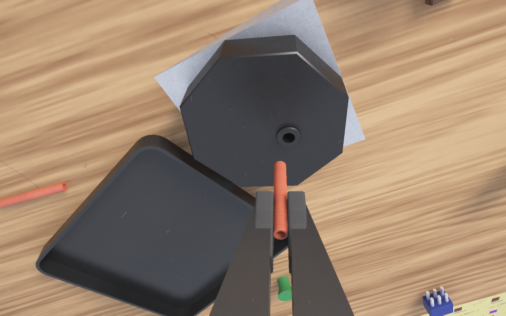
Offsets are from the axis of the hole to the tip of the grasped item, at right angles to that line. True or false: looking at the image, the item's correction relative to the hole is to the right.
True
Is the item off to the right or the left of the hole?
It's off to the left.
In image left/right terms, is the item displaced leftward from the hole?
Yes
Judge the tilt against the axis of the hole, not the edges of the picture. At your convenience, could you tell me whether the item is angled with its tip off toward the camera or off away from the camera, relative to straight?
Away
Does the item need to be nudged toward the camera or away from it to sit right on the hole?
Toward it
